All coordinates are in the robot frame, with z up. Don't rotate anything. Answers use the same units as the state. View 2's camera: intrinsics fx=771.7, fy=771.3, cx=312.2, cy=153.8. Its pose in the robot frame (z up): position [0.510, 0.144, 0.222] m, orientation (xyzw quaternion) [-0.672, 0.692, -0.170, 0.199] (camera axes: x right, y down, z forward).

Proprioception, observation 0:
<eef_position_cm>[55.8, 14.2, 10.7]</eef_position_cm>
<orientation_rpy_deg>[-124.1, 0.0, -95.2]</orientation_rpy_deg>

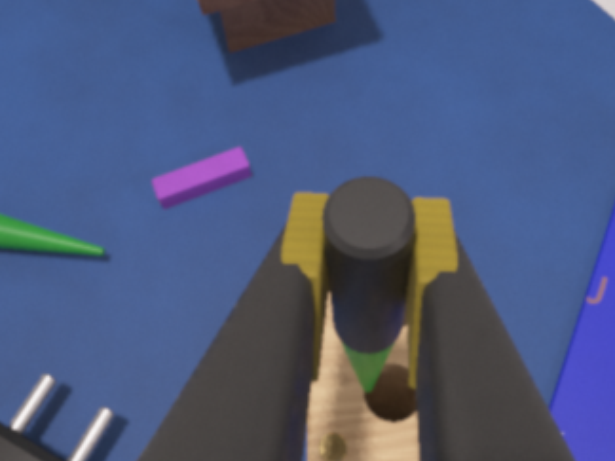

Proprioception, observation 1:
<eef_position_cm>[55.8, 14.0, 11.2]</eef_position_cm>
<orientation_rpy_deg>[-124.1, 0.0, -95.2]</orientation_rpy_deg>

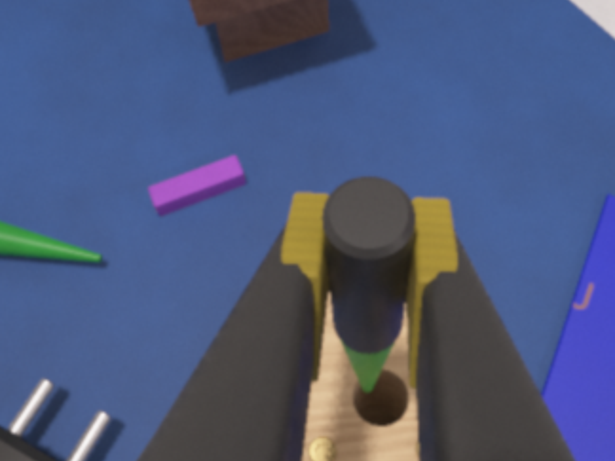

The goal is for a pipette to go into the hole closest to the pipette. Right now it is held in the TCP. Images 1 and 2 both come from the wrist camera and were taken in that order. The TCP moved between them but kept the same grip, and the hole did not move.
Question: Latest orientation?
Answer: [-124.1, 0.0, -95.2]
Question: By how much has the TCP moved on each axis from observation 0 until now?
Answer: [0.0, -0.2, 0.5]
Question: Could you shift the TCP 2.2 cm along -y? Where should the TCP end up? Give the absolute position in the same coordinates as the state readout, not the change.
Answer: [55.8, 11.8, 11.2]
